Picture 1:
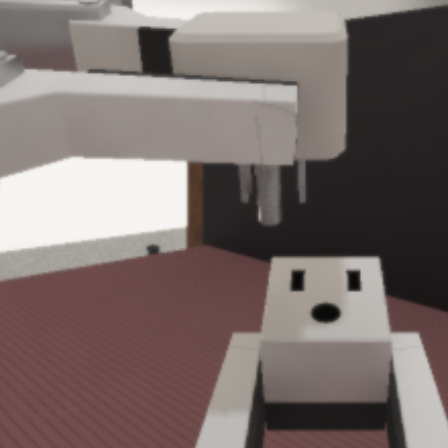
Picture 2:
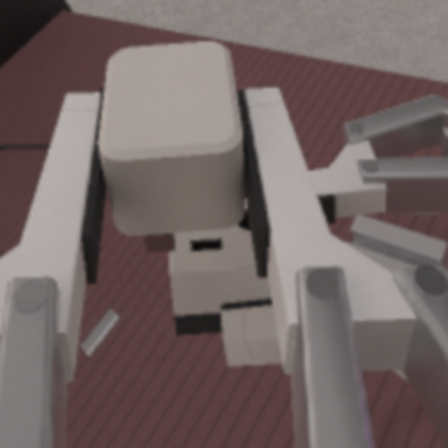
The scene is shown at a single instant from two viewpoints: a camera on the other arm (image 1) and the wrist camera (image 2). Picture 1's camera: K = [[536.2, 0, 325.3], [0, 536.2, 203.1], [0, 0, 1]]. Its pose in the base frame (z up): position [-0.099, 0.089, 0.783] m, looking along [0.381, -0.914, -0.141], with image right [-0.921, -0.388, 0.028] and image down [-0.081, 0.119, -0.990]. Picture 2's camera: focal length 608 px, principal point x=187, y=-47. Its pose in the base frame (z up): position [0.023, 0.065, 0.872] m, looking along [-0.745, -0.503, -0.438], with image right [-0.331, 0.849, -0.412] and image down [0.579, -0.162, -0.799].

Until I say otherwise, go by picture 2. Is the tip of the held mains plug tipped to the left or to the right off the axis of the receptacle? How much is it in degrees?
1° right
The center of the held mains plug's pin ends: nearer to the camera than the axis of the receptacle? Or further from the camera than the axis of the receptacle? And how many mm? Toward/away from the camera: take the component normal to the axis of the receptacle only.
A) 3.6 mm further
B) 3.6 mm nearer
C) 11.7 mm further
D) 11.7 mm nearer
D
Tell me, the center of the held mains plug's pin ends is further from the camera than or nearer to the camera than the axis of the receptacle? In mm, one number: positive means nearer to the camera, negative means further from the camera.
+11.7
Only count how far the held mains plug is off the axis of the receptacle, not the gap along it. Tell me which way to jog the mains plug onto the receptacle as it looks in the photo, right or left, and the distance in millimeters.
Right, 9.7 millimeters
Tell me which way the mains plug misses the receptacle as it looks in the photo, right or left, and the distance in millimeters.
Left, 9.7 millimeters
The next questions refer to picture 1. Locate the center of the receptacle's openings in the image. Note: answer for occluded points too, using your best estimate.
x=325, y=294
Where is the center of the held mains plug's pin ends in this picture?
x=273, y=207
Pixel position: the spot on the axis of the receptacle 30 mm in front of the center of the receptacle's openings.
x=325, y=170
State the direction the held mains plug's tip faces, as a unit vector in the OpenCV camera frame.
[0.00, 0.88, 0.47]
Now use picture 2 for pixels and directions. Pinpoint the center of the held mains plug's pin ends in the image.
x=184, y=222
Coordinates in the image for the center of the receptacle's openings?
x=224, y=220
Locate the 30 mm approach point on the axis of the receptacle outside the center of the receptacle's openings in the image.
x=222, y=135
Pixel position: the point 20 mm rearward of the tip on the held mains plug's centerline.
x=177, y=159
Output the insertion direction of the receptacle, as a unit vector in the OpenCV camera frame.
[0.05, 0.87, 0.49]
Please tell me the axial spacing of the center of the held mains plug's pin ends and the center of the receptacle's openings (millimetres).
16.0
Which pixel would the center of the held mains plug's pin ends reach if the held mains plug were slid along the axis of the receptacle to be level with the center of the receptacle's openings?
x=187, y=266
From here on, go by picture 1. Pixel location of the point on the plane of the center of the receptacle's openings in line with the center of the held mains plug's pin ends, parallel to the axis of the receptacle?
x=276, y=267
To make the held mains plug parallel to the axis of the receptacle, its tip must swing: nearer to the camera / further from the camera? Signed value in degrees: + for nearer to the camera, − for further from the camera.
-1
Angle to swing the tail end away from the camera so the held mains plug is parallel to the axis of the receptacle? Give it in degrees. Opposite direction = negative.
-1
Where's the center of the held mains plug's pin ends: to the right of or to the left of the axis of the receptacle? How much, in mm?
10.9 mm left
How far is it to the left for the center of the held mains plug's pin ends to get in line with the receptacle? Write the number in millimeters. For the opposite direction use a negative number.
-10.9
